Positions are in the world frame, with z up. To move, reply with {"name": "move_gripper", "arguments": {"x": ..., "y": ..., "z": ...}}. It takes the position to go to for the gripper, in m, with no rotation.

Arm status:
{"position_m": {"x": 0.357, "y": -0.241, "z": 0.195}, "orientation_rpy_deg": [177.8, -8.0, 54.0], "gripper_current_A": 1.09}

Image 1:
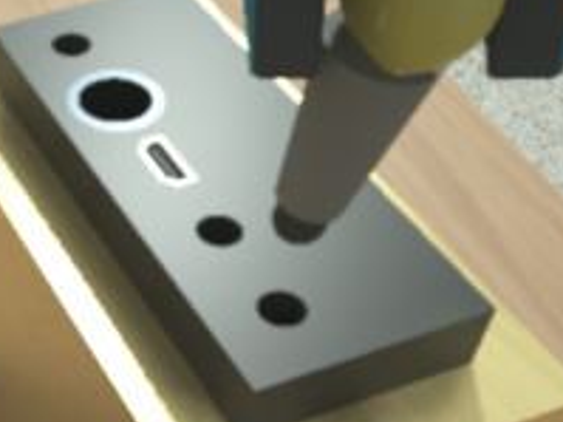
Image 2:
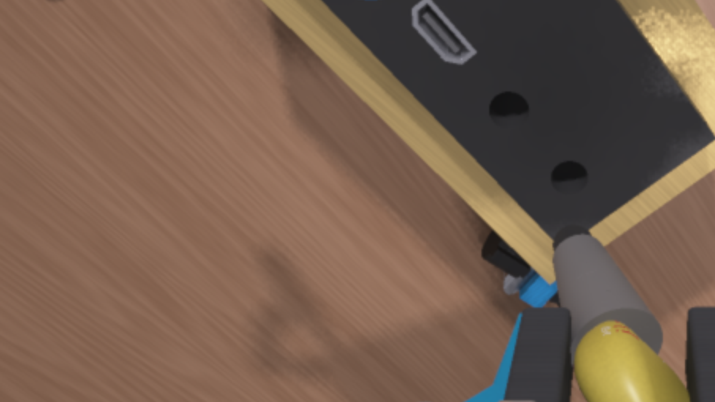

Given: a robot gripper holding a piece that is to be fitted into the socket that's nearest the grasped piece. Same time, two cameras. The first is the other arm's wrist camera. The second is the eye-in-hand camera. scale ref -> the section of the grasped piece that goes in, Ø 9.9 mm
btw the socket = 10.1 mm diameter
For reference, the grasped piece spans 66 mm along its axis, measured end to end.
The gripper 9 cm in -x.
{"name": "move_gripper", "arguments": {"x": 0.267, "y": -0.241, "z": 0.195}}
